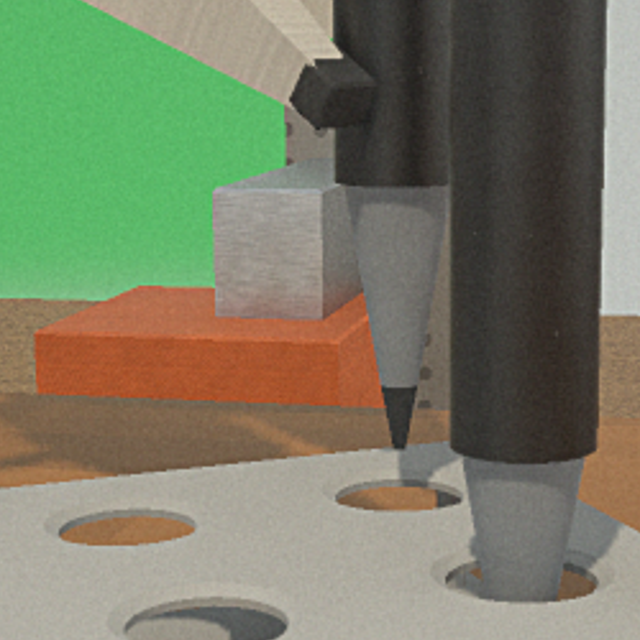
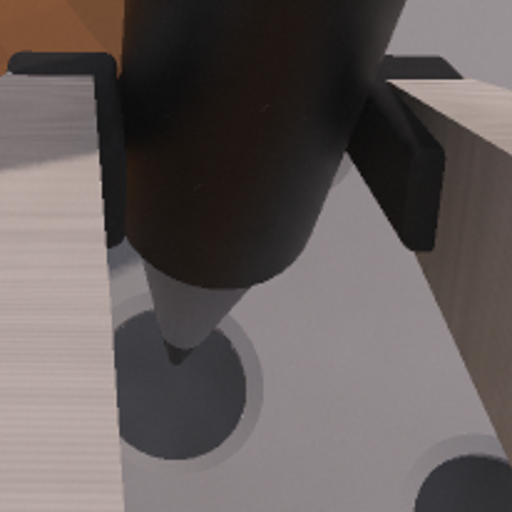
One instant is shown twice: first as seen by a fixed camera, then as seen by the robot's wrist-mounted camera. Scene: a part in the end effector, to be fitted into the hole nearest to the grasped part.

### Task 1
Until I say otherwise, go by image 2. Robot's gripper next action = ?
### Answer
It's lined up and straight, so push it straight in.
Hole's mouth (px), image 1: (399, 489)
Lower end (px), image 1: (399, 448)
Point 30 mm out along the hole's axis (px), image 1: (398, 295)
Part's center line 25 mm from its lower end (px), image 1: (399, 286)
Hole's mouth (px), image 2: (171, 377)
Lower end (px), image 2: (176, 357)
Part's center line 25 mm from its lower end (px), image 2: (196, 268)
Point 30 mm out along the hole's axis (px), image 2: (194, 276)
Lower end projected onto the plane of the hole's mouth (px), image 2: (172, 375)
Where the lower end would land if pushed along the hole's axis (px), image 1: (399, 489)
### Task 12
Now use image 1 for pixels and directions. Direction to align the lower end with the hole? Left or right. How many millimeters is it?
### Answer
0.1 mm left
